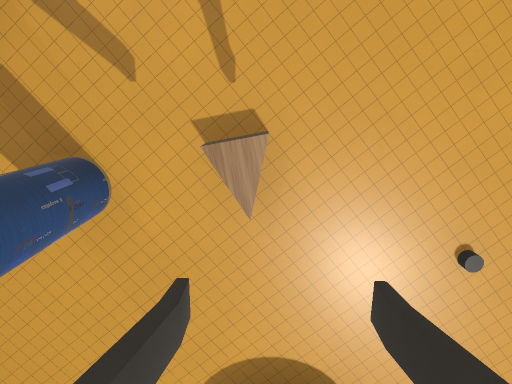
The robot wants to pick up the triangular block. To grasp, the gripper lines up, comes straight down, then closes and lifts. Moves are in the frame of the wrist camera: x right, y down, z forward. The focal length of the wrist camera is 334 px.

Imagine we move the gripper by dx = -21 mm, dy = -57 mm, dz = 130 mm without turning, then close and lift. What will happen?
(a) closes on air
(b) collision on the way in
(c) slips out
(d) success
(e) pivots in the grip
d
